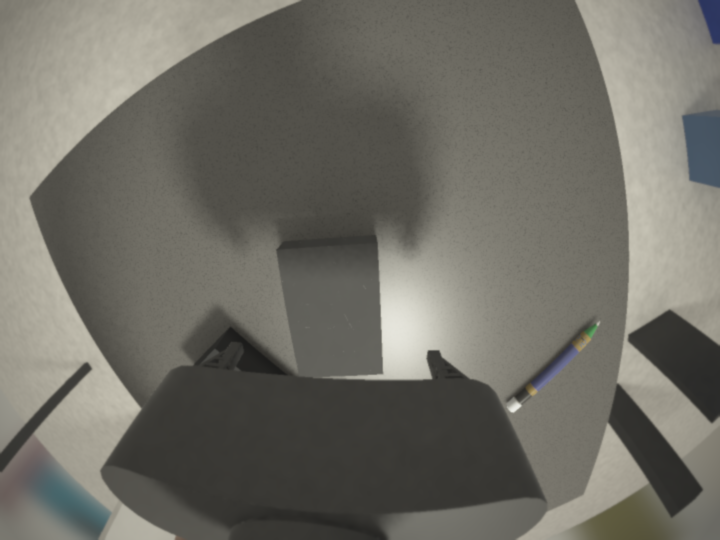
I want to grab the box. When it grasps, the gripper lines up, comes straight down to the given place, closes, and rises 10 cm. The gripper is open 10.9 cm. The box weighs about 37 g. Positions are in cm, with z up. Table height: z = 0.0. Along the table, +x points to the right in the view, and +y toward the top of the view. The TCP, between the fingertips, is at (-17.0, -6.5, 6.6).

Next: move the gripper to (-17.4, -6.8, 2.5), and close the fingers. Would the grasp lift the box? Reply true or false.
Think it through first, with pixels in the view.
Open fingertips: (257, 318) and (410, 323)
Their height above the table: 2.5 cm
Way in: clear.
Between the pads: nothing. They close 0.4 cm short of it.
Answer: false
